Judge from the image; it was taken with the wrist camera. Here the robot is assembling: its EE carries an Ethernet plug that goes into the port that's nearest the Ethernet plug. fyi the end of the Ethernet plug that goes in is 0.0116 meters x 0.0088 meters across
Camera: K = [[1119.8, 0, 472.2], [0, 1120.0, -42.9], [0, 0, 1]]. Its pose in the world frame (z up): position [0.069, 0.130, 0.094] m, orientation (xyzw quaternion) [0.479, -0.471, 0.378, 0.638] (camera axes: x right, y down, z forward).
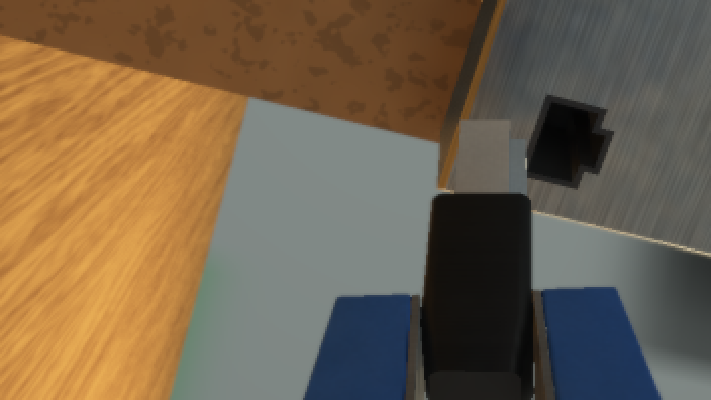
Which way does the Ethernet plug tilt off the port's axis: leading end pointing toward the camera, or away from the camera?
toward
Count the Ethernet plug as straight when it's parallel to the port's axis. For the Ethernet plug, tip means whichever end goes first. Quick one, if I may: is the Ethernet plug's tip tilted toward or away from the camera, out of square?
Toward
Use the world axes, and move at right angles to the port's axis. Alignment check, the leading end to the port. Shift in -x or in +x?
-x
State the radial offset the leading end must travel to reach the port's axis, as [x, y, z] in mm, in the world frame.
[-1.7, -0.2, 12.2]
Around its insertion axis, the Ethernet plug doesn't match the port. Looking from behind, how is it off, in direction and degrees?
Counter-clockwise by 18°
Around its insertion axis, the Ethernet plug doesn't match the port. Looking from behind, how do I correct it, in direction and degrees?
Clockwise by 18°
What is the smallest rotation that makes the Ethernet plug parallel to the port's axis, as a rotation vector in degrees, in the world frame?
[-1, 0, -9]
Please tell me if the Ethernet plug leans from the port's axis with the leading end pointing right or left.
right
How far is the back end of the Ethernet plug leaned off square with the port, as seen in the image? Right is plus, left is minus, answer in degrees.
-2°
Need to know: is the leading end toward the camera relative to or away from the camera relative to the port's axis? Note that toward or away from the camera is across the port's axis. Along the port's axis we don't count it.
toward
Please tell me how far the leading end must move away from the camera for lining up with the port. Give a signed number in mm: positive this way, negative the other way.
5.8
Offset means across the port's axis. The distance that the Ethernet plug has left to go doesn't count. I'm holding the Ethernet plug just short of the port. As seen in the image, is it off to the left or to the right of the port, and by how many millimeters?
To the left, 10.8 mm
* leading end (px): (486, 152)
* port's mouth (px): (562, 142)
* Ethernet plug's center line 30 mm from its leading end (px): (479, 330)
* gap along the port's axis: 10.6 mm
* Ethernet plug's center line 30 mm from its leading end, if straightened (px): (487, 299)
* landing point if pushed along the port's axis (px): (485, 112)
